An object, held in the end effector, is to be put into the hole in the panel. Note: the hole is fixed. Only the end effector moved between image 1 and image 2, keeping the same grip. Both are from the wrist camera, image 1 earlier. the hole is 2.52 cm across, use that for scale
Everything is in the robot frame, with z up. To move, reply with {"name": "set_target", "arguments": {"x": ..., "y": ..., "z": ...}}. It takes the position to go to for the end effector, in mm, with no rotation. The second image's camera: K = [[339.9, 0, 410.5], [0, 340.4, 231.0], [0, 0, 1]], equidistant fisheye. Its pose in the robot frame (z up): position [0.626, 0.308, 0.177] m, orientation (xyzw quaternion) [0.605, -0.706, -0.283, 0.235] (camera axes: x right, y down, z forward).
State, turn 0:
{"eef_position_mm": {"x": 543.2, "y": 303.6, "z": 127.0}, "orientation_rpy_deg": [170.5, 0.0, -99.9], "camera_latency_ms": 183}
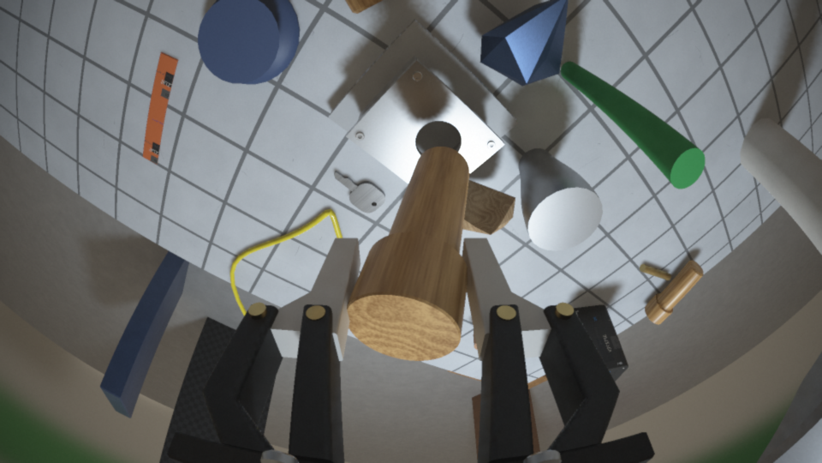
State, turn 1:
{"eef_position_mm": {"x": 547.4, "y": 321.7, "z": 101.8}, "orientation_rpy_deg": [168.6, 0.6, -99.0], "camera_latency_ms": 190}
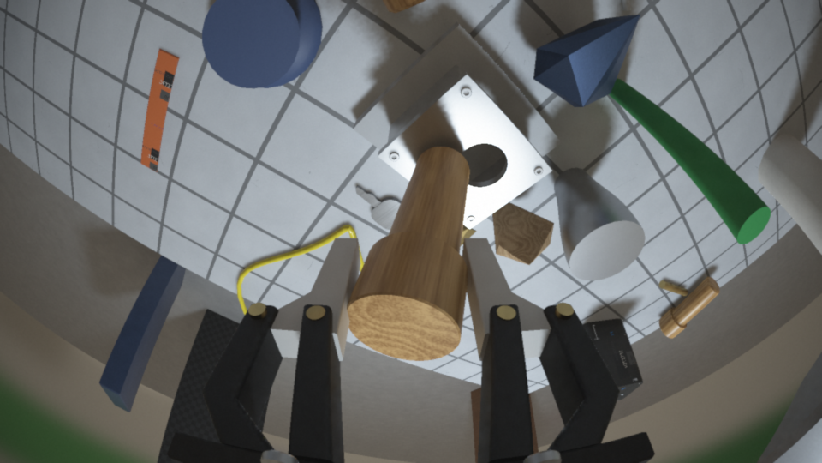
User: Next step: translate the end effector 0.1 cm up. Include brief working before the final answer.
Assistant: Now at {"x": 547.4, "y": 321.7, "z": 101.8}
Move by {"x": 0.0, "y": 0.0, "z": 1.0}
x: 547.4 + 0.0 = 547.4
y: 321.7 + 0.0 = 321.7
z: 101.8 + 1.0 = 102.8
Final answer: {"name": "set_target", "arguments": {"x": 547.4, "y": 321.7, "z": 102.8}}
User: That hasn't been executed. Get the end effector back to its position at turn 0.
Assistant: {"name": "set_target", "arguments": {"x": 543.2, "y": 303.6, "z": 127.0}}
